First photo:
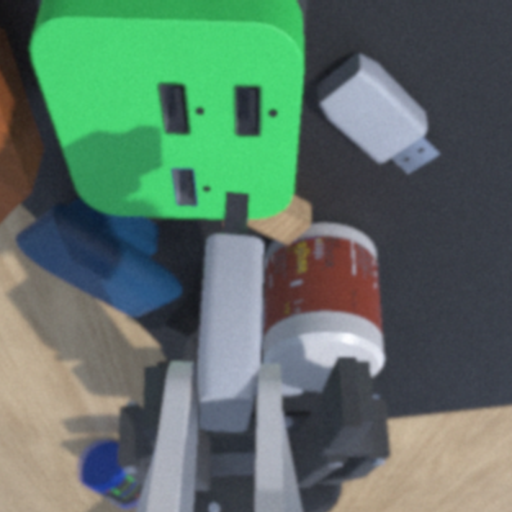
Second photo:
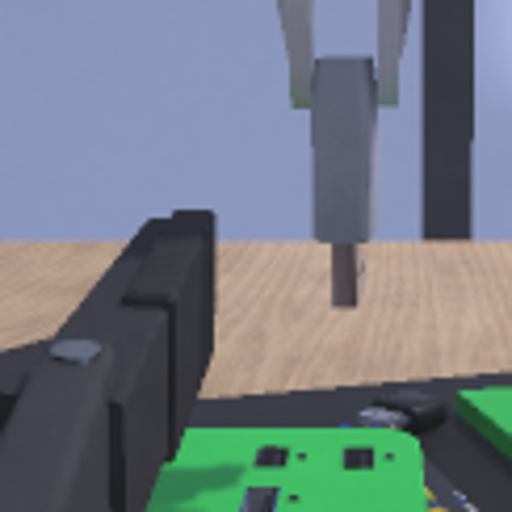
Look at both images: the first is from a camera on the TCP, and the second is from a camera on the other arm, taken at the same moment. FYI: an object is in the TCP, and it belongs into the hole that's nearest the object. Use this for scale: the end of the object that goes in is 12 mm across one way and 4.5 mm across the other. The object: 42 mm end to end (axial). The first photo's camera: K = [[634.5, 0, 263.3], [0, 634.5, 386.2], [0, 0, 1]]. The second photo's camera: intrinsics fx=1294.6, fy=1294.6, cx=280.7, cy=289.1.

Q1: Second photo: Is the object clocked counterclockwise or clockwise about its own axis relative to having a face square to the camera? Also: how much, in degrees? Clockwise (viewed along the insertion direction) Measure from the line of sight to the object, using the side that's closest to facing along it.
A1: Unclear from this view: probably between 30 degrees clockwise and 1 degree clockwise. A closer look or another angle would help.
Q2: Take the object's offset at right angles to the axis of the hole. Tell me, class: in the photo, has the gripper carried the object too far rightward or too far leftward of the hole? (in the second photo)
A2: It has carried it too far leftward.
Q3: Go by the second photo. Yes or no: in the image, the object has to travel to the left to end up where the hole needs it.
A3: No
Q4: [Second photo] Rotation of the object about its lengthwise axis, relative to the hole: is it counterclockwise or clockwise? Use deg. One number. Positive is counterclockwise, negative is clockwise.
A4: -5
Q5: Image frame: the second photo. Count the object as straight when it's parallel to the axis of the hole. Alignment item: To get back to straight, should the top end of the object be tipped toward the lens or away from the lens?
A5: The top end should be tipped 2° away from the lens.
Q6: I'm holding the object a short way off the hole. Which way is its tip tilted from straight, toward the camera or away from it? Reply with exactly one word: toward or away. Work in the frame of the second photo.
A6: away
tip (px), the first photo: (235, 212)
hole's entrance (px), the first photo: (247, 111)
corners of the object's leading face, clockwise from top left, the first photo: (225, 190), (249, 192), (244, 232), (222, 230)
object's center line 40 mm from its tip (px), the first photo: (225, 402)
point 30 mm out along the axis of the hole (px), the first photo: (243, 221)
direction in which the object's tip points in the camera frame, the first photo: [0.02, -0.91, 0.41]
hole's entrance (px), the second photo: (359, 457)
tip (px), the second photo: (348, 301)
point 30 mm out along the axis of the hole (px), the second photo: (357, 292)
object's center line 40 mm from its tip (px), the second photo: (345, 71)
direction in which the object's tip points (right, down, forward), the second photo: [0.02, 0.98, 0.21]
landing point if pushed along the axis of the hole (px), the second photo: (350, 456)
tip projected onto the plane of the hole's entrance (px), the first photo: (240, 109)
